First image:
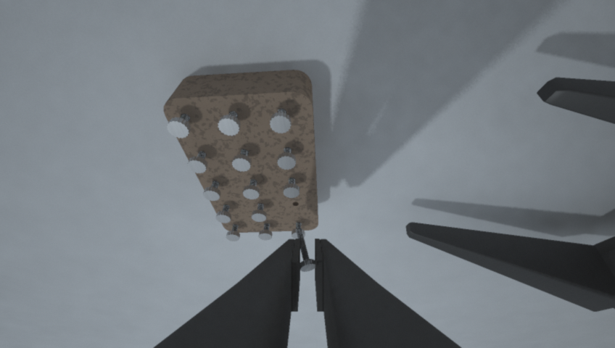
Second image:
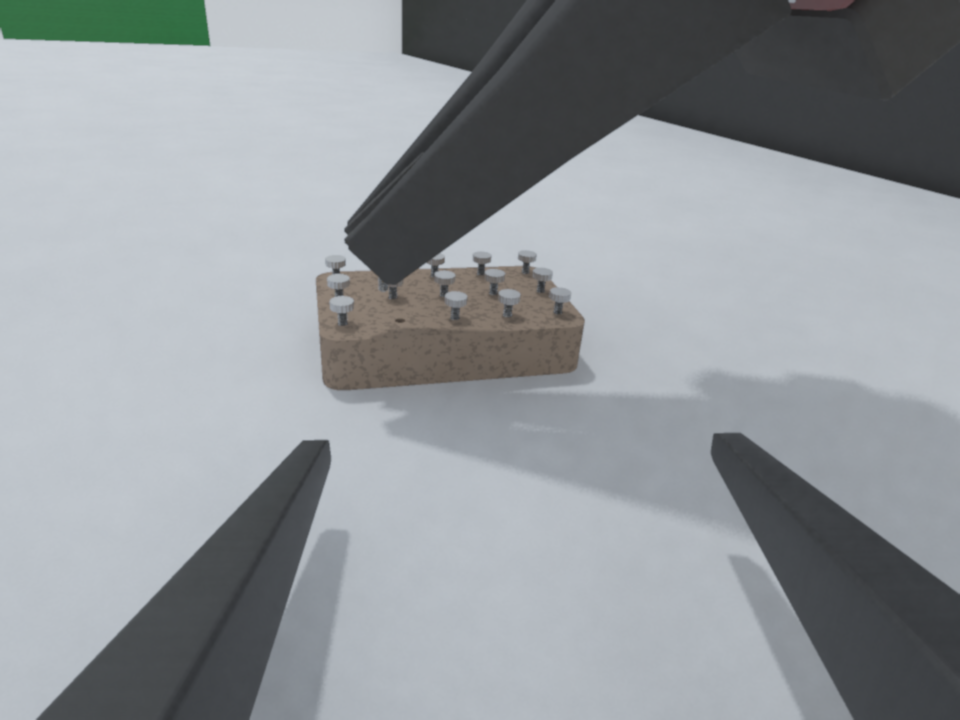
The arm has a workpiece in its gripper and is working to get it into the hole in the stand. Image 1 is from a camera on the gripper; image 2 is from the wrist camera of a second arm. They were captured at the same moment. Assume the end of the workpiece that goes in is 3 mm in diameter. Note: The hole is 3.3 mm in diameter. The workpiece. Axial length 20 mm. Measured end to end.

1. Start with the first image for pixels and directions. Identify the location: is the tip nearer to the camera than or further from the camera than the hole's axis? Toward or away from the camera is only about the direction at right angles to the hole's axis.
further
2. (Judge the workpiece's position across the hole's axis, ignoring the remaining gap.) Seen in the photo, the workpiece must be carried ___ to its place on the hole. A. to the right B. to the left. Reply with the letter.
B
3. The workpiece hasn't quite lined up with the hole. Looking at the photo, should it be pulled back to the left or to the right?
It should be pulled back to the left.
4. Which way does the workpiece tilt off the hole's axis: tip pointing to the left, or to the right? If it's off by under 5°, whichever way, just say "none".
left
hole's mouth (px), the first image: (295, 203)
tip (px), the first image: (298, 229)
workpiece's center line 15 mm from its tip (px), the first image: (305, 257)
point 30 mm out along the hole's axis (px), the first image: (293, 260)
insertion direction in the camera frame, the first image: [0.00, -0.71, 0.70]
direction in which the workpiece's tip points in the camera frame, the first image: [-0.23, -0.70, 0.68]
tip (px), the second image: (383, 289)
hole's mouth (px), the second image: (400, 320)
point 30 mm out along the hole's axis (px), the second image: (400, 228)
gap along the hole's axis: 11.6 mm
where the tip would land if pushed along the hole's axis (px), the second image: (383, 323)
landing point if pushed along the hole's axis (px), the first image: (299, 210)
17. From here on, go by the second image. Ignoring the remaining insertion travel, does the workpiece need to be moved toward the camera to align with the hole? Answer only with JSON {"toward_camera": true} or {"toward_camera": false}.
{"toward_camera": false}
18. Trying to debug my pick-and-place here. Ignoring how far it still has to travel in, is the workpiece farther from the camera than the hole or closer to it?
Closer
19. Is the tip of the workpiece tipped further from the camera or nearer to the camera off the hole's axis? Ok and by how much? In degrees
Unclear from this view: somewhere between 9° further and 37° further. A closer look or another angle would help.
